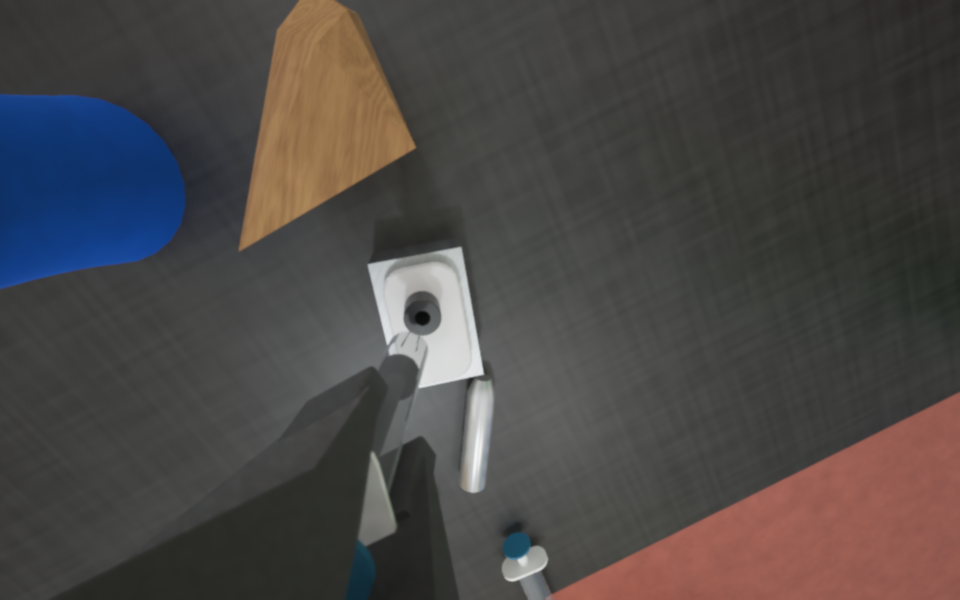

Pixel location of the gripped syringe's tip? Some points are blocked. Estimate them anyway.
(414, 334)

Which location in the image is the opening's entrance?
(422, 318)

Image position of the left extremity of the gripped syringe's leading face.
(408, 334)

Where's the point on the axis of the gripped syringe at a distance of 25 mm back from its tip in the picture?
(403, 361)

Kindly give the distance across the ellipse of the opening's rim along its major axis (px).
16

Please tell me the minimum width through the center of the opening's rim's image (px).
15

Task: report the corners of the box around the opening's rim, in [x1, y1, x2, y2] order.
[414, 310, 430, 325]

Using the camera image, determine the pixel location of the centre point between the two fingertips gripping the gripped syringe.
(372, 429)

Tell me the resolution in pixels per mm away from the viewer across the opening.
2.4

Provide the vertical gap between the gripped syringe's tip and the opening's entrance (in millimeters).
6.9

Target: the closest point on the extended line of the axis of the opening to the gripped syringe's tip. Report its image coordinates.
(422, 324)

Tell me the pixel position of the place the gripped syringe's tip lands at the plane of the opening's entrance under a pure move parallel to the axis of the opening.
(414, 328)

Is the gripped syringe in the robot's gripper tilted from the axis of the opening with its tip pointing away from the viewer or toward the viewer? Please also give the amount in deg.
1° away

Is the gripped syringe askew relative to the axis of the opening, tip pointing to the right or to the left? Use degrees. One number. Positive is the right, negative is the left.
8

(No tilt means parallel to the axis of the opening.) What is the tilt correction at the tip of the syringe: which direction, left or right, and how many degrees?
Left, 8°

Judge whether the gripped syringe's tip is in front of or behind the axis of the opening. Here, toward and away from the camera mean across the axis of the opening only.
behind

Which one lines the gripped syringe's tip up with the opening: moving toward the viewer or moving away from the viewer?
toward

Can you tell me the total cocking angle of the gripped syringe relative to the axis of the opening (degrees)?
8
